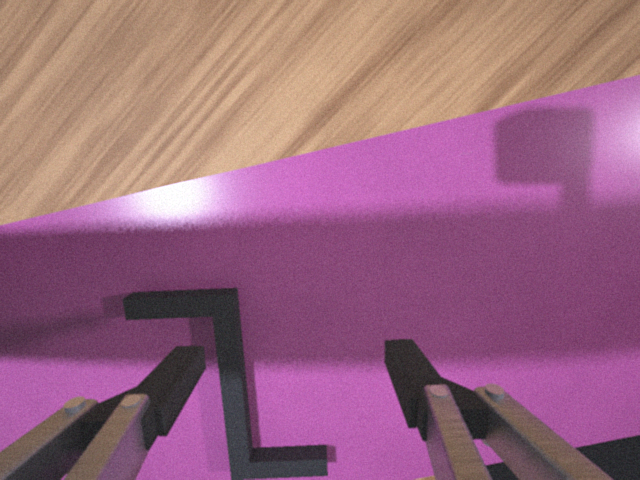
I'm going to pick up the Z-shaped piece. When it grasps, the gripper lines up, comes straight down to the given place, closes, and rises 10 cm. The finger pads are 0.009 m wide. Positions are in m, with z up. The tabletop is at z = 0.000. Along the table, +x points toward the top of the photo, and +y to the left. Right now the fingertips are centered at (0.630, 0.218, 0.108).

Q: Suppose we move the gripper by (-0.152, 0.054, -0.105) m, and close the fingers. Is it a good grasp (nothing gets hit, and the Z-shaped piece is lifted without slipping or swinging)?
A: No.

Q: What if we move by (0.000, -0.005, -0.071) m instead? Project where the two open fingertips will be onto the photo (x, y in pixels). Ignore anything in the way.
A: (254, 289) and (367, 286)

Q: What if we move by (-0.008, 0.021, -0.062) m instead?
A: (207, 308) and (324, 304)

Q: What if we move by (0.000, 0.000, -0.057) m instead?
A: (240, 299) and (362, 295)

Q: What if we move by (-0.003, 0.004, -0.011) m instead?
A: (206, 348) and (368, 343)

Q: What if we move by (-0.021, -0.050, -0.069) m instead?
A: (330, 324) and (441, 320)

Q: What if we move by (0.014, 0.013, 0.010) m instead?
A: (153, 336) and (353, 330)

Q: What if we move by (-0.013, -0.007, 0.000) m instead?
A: (226, 387) and (400, 381)
